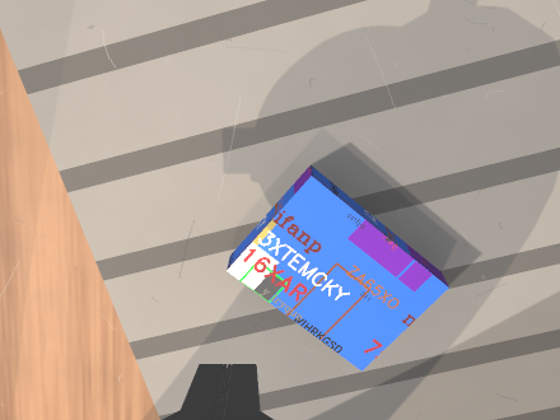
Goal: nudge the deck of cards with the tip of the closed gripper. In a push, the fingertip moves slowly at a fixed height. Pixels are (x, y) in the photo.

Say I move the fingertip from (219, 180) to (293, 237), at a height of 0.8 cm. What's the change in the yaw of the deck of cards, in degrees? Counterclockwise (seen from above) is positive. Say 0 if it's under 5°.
0
